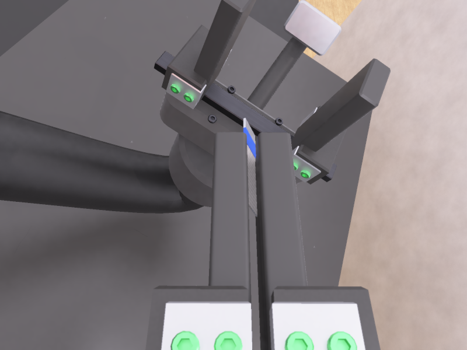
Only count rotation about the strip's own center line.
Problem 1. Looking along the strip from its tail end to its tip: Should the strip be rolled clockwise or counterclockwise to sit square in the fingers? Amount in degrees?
22° clockwise
